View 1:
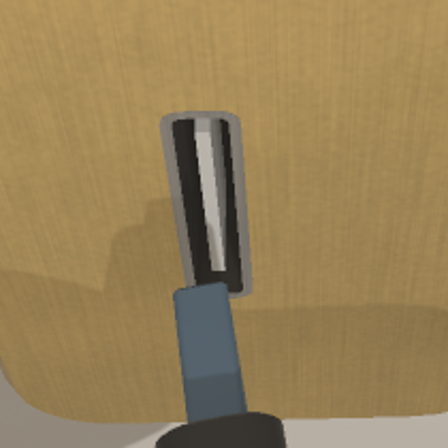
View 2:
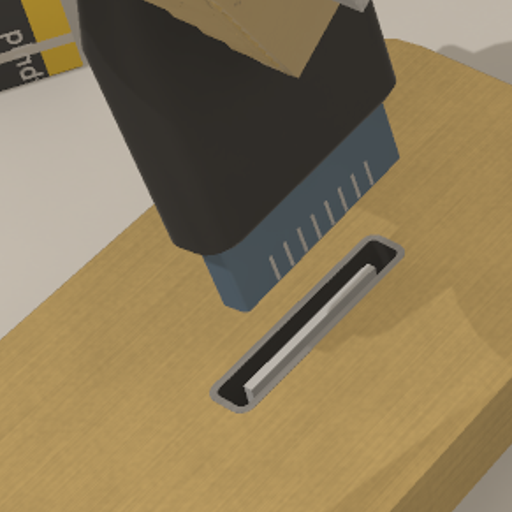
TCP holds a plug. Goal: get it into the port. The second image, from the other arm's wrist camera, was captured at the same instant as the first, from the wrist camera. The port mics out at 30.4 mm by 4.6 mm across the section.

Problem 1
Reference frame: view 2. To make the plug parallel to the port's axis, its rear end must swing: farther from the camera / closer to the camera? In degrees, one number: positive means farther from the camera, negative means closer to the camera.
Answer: -6

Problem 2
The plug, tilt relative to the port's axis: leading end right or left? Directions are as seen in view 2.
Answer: Right

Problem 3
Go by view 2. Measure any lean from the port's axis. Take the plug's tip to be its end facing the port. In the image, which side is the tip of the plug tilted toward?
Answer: Right

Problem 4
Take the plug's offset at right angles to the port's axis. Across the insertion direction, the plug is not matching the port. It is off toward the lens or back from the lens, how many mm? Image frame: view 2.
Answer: Back from the lens, 3.2 mm.

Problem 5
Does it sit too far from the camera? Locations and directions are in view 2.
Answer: Yes.

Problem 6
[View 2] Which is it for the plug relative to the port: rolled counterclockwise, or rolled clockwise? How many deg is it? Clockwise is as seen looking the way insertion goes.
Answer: Counterclockwise, 2°

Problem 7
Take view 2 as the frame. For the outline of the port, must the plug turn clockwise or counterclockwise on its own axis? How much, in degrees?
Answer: Clockwise, 2°
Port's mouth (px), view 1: (210, 215)
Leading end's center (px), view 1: (215, 366)
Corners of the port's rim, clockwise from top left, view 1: (170, 118), (228, 117), (243, 293), (196, 294)
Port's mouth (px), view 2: (309, 320)
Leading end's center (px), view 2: (314, 229)
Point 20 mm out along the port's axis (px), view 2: (279, 202)
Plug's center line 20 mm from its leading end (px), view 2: (262, 91)
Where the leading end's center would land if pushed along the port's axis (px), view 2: (330, 296)
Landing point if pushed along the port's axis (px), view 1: (217, 240)

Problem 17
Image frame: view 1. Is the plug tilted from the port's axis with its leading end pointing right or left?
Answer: Left

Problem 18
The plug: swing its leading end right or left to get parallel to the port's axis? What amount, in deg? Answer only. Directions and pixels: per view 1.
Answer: Right, 8°
